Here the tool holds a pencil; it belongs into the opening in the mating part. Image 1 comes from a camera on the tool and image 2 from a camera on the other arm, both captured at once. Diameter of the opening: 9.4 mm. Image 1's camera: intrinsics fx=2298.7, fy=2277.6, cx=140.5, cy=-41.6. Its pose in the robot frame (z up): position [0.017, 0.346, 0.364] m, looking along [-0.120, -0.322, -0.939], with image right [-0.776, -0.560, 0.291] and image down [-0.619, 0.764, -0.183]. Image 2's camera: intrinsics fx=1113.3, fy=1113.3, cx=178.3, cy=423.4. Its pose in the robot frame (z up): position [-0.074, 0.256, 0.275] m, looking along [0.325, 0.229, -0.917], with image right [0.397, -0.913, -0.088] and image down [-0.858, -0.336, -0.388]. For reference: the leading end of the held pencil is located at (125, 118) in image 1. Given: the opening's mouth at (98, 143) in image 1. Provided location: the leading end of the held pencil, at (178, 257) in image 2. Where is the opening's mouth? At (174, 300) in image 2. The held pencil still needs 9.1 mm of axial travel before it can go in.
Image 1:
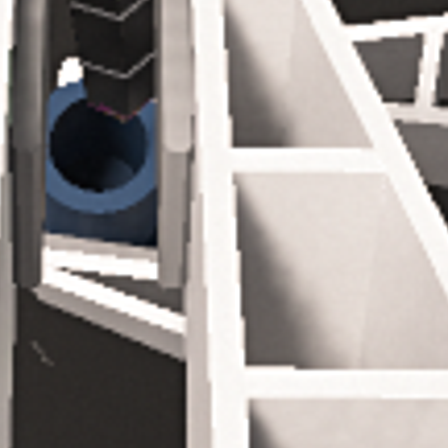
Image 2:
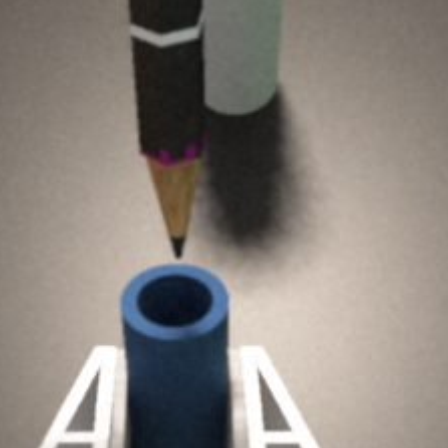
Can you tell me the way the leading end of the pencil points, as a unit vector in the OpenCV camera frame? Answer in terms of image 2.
[0.04, 0.67, 0.75]
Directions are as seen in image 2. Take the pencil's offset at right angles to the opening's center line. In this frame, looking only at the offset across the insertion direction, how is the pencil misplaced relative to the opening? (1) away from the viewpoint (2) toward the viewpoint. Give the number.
2
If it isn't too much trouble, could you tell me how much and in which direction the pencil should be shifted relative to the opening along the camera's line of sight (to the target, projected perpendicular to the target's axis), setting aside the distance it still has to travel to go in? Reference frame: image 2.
2.3 mm away from the camera
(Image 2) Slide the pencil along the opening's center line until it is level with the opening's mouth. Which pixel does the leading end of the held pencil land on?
(180, 313)
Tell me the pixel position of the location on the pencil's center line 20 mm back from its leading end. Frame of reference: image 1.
(119, 62)
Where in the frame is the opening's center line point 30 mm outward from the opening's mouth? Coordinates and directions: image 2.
(167, 87)
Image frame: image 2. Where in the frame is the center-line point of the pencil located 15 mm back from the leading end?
(173, 146)
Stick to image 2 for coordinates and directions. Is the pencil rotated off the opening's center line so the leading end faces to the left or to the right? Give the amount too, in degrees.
1° right
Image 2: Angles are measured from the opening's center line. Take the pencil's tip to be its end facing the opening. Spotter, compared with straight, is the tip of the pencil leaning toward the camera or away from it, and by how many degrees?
Toward the camera, 2°
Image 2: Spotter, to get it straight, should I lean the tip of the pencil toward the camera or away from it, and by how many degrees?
Away from the camera, 2°
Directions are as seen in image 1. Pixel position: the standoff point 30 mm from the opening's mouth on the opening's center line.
(99, 59)
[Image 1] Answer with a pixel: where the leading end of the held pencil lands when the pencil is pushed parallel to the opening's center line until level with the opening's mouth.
(123, 141)
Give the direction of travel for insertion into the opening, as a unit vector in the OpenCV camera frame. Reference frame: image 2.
[0.02, 0.64, 0.77]
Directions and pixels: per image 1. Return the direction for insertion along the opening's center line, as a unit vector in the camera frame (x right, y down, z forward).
[-0.02, 0.31, 0.95]
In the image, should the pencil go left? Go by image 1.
Yes
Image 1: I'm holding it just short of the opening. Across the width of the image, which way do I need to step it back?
To the left.
